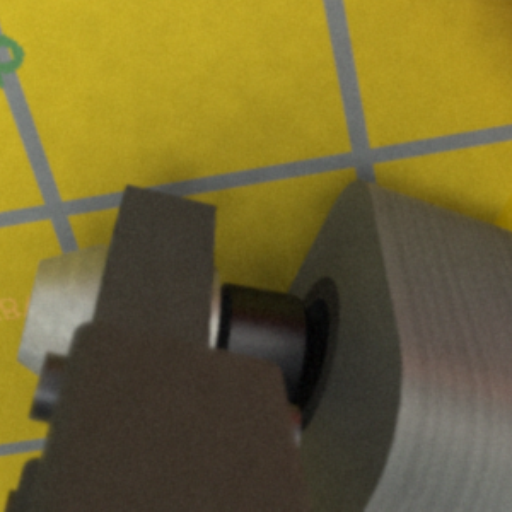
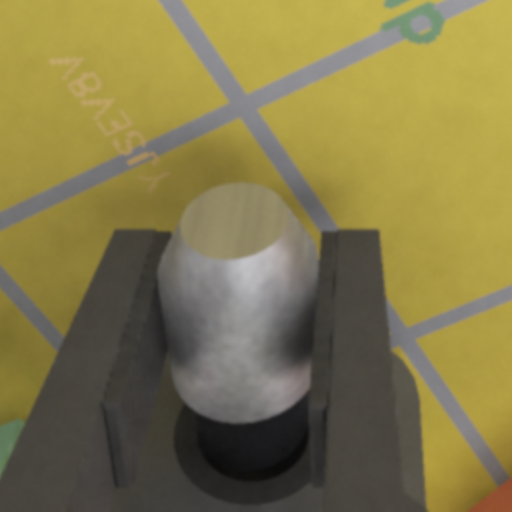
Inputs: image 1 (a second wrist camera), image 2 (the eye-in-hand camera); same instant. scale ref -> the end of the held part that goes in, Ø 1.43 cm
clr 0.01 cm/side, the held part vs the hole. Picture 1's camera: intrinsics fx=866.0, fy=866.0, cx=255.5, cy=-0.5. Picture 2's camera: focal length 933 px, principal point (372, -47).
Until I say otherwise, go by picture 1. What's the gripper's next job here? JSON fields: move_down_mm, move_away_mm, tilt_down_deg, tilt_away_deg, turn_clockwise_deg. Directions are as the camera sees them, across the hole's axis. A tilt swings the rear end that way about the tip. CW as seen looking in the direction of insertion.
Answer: {"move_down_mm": -0.1, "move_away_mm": 0.1, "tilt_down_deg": -7, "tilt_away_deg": 0, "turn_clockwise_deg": 0}
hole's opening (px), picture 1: (307, 354)
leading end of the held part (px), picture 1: (302, 353)
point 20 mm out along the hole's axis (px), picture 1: (165, 310)
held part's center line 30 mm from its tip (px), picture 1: (77, 317)
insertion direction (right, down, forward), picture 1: [0.93, 0.34, 0.14]
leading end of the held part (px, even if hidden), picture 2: (254, 427)
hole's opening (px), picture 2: (254, 431)
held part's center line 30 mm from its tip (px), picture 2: (238, 259)
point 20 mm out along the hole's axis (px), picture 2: (260, 313)
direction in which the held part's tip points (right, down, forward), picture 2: [0.00, 0.88, 0.47]
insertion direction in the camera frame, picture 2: [-0.09, 0.92, 0.39]
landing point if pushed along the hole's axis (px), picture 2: (254, 431)
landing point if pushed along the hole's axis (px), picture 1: (307, 354)
